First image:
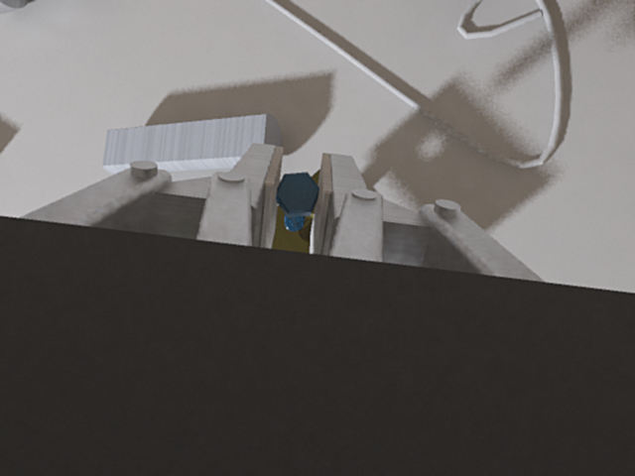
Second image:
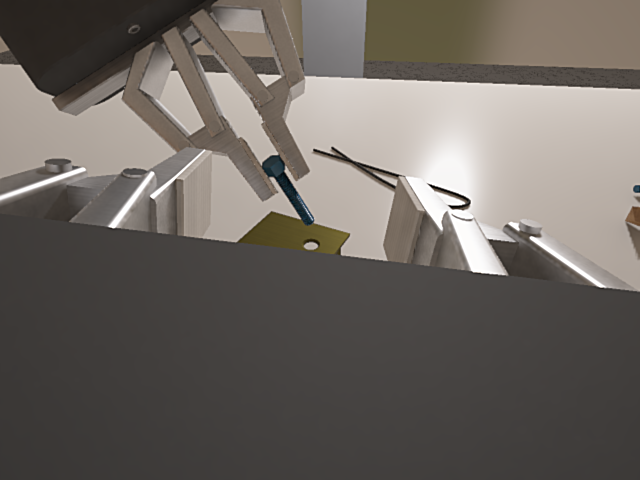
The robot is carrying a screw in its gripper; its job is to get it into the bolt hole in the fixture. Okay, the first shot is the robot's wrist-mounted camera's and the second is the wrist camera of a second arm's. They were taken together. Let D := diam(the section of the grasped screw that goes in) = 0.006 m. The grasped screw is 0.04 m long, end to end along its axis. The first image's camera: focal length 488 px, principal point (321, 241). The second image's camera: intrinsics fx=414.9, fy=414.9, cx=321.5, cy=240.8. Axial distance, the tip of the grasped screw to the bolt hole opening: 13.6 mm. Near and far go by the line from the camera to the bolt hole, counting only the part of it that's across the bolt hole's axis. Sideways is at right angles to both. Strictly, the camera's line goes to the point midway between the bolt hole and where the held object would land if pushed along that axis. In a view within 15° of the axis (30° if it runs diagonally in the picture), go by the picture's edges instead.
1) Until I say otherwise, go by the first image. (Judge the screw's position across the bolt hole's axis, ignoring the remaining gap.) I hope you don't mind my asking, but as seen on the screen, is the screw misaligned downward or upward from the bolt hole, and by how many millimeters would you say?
Downward, 1 mm
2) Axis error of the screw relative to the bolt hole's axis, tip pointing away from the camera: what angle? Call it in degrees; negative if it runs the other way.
24
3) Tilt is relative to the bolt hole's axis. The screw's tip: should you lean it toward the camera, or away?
toward
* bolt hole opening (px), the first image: (311, 227)
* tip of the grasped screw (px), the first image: (294, 222)
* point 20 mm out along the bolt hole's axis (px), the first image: (285, 215)
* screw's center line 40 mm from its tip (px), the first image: (297, 192)
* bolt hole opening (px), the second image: (310, 244)
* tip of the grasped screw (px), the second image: (309, 221)
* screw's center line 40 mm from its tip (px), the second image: (271, 161)
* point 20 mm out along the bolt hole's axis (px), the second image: (309, 211)
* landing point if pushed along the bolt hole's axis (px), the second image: (310, 243)
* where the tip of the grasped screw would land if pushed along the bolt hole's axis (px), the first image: (310, 230)
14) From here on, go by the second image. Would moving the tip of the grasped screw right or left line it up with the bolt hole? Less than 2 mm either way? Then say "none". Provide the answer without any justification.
none
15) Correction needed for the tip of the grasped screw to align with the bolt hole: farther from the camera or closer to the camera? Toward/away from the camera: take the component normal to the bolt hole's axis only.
closer
